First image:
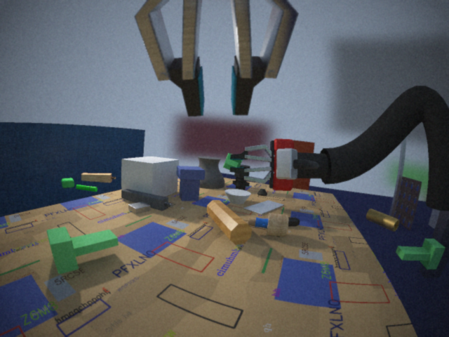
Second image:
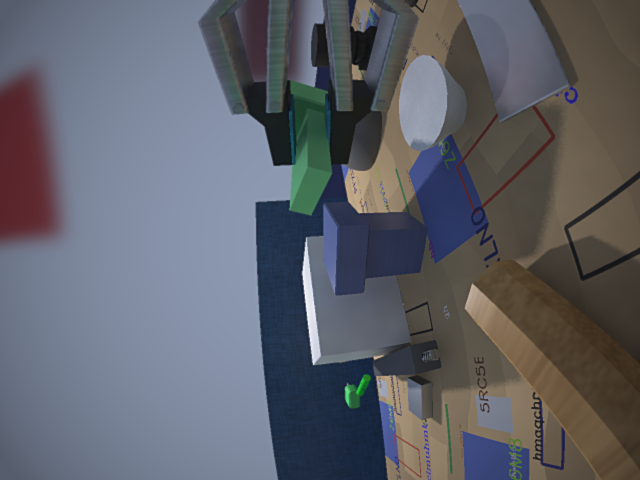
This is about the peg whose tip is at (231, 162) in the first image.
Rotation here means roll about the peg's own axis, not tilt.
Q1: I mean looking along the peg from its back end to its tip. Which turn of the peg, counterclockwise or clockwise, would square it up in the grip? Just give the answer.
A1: clockwise
